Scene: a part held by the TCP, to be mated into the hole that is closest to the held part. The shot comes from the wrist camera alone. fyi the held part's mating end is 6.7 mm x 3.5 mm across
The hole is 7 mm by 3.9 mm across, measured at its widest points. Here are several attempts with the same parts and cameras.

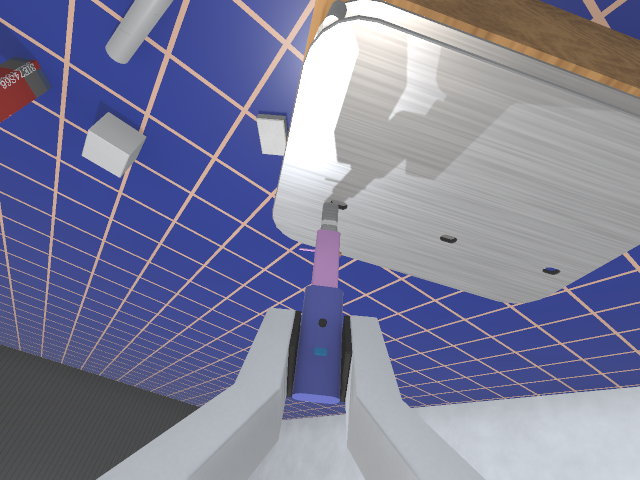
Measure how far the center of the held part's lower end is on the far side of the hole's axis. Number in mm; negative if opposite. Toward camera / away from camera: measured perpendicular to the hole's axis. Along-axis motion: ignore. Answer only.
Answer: +0.9
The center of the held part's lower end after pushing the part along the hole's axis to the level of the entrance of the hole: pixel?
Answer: (330, 204)

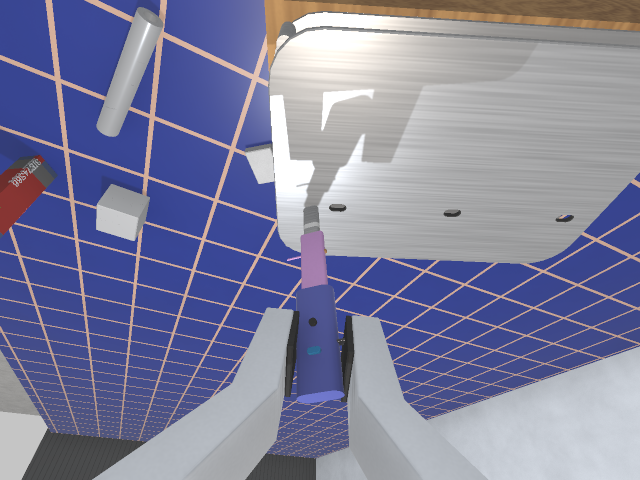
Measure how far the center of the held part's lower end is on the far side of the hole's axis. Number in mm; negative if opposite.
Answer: -0.8
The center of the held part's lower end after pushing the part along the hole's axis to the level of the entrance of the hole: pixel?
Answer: (310, 206)

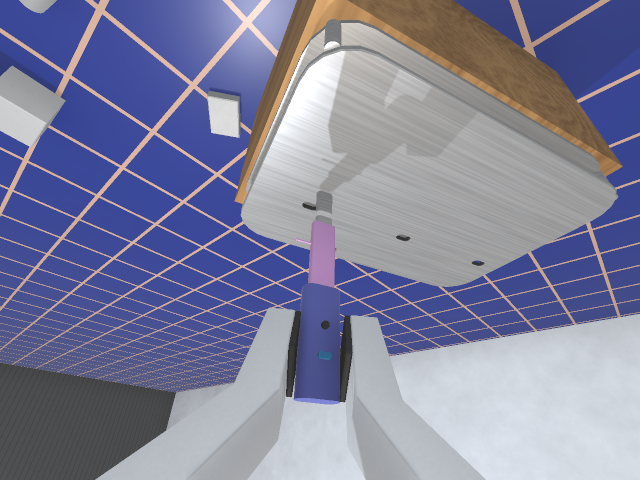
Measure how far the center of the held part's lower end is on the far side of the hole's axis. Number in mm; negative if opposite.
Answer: -11.4
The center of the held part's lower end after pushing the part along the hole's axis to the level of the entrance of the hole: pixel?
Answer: (324, 189)

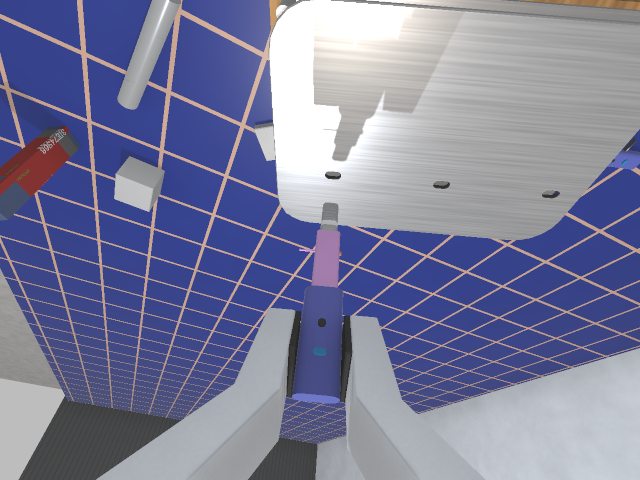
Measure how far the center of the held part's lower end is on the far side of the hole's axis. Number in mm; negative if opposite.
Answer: 0.0
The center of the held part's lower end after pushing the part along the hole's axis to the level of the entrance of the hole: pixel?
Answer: (333, 175)

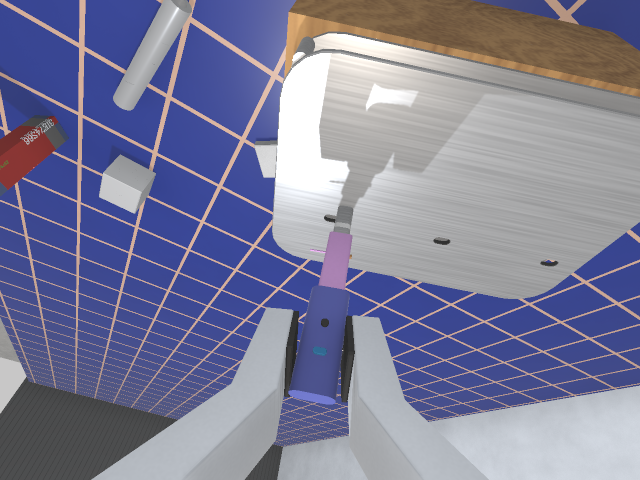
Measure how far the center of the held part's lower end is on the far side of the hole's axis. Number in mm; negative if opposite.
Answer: -7.9
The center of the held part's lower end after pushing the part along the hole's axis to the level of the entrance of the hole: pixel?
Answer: (345, 207)

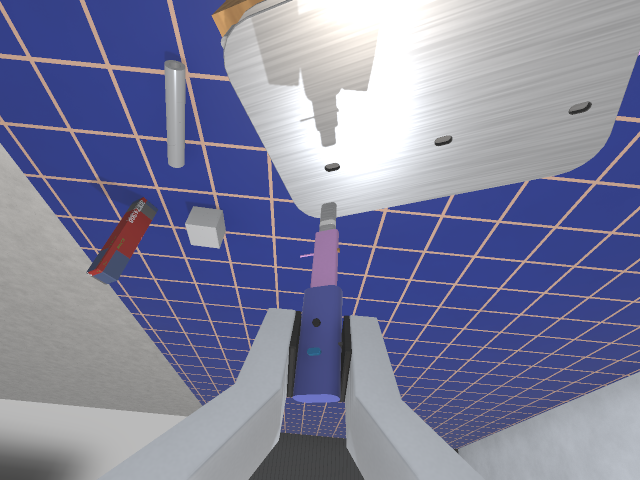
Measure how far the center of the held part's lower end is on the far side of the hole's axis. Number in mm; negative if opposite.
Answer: +0.1
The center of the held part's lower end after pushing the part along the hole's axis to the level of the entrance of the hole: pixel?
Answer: (331, 167)

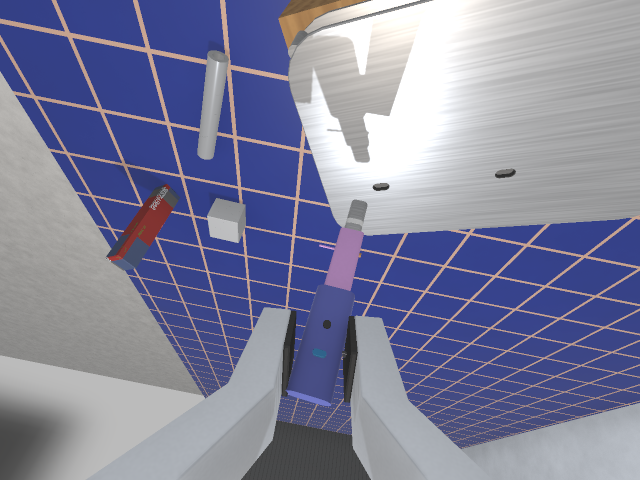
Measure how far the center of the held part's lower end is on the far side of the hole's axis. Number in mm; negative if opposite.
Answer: -5.8
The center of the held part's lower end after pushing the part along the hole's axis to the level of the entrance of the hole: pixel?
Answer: (362, 175)
